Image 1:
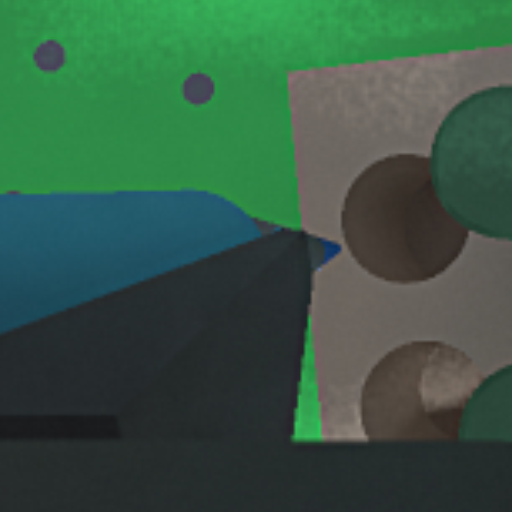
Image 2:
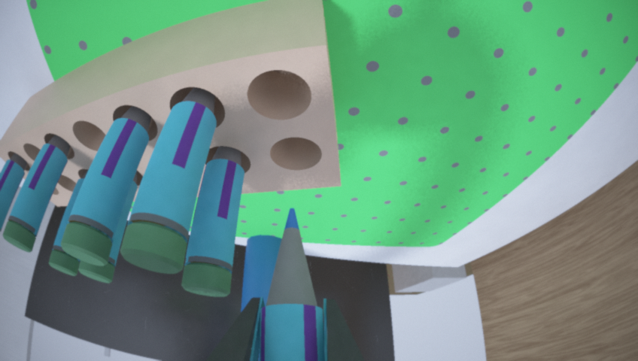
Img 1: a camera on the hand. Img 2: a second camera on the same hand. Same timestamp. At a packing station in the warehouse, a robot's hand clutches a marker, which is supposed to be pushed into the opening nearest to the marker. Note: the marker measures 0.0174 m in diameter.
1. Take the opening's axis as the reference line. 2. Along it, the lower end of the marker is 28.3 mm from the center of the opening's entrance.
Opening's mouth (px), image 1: (406, 218)
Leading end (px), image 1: (334, 248)
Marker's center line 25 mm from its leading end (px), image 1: (239, 264)
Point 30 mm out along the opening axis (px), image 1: (329, 207)
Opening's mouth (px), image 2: (295, 154)
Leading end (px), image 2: (292, 209)
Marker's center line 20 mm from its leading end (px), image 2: (291, 264)
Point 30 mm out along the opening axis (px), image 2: (293, 220)
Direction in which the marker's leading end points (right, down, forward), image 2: [-0.04, -0.77, 0.63]
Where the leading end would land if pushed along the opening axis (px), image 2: (294, 146)
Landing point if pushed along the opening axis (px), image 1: (406, 252)

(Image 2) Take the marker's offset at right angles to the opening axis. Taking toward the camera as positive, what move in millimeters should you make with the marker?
-5.5 mm

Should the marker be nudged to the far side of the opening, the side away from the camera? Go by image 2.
Yes

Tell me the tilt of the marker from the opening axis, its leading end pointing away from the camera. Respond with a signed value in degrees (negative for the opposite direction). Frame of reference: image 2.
5

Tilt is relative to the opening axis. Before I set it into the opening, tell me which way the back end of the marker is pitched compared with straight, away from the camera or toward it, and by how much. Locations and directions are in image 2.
Toward the camera by 5°

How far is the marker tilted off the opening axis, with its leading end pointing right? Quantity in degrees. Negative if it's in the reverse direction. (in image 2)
-1

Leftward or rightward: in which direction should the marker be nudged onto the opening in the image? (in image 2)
Rightward

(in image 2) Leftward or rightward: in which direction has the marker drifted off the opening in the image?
Leftward

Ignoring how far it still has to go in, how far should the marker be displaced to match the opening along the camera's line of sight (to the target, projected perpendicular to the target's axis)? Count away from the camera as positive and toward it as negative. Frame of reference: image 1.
+0.6 mm

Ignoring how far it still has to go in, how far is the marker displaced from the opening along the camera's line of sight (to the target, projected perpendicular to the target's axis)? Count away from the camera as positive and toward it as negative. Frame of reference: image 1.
-0.6 mm
